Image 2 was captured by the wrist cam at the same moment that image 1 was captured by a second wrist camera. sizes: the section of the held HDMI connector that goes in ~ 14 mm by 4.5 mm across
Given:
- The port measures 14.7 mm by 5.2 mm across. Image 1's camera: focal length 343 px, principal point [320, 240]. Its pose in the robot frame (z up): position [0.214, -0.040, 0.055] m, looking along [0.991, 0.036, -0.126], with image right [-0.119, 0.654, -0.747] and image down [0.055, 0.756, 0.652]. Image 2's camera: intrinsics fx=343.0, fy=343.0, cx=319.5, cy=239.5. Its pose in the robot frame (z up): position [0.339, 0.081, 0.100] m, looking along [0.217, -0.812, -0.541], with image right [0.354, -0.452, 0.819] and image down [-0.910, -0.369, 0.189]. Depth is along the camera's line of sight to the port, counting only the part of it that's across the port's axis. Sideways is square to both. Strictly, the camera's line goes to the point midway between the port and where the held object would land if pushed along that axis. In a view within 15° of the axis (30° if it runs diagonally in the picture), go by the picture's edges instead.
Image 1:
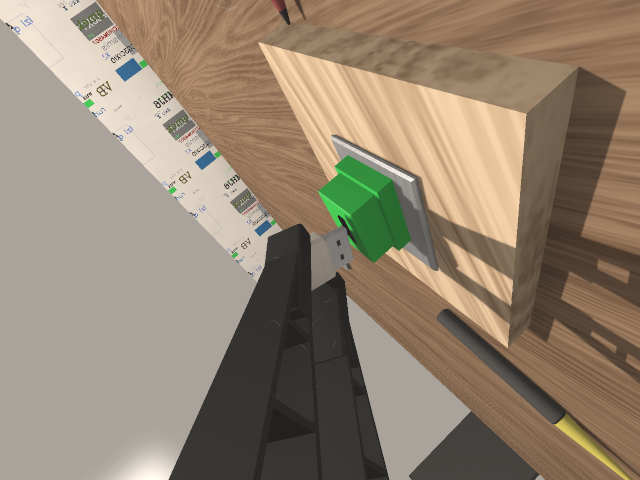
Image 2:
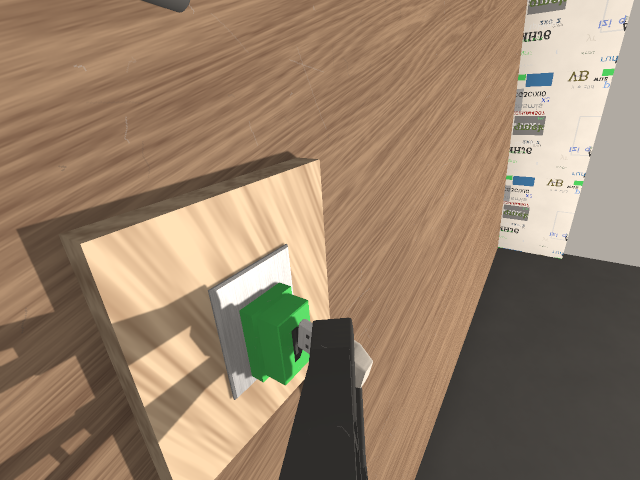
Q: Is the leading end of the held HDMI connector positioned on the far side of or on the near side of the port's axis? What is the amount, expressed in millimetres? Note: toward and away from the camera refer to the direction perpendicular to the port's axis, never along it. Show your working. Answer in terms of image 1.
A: Image 1: tip at [346, 241], port at [346, 228]
Image 2: tip at [301, 331], port at [297, 343]
Let g be the gap along the axis, d the offset away from image 1's camera, and s the offset downward in image 1
s ≈ 3.4 mm
In image 1 it looks 3.0 mm out along the axis: 0.98 g + 0.2 d = 3.0
In image 2 it looks -4.4 mm across the axis (down is positive): -0.99 d + 0.17 s = -4.4
Solving: g = 2.0 mm, d = 5.0 mm
Final answer: Far side, 5.0 mm
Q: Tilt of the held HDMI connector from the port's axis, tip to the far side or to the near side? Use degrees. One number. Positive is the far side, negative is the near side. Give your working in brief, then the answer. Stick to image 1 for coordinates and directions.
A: If it were straight, the held HDMI connector would be seen about 80° from end-on
It's seen about 68° from end-on
Its rear end leans 80 - 68 = 12° to the near side, so its tip points to the far side
Final answer: +12
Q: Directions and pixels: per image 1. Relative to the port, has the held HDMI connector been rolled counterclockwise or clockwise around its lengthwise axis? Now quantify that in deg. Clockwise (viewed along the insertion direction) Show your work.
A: Across its tip, its midline runs from [342, 225] to [350, 256]
Matched to the port, that would run from [344, 227] to [348, 255]
So it's rolled about 9° counterclockwise
Final answer: Counterclockwise, 9°
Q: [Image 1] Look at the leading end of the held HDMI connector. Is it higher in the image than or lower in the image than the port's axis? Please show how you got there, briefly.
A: Tip at [346, 241], port at [346, 228]
Gap along the axis ≈ 2.1 mm
Pushed straight in, it lands at [350, 238]
Its miss has a component of 9.8 px toward the bottom of the picture
Scale that way ≈ 2.85 px/mm
Offset = 9.8 / 2.85 = 3.4 mm
Final answer: Lower
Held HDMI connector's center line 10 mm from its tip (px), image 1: [323, 255]
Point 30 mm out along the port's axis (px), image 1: [280, 287]
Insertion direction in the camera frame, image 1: [0.75, -0.65, 0.13]
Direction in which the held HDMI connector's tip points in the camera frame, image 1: [0.83, -0.46, 0.32]
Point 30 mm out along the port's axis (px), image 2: [370, 375]
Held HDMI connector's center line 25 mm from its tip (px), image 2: [360, 371]
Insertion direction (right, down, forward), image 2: [-0.82, -0.19, 0.54]
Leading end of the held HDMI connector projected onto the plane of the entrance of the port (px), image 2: [297, 329]
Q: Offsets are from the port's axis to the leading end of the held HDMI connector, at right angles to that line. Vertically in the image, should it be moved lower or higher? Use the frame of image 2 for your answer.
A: Lower
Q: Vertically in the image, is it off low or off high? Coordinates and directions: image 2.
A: High
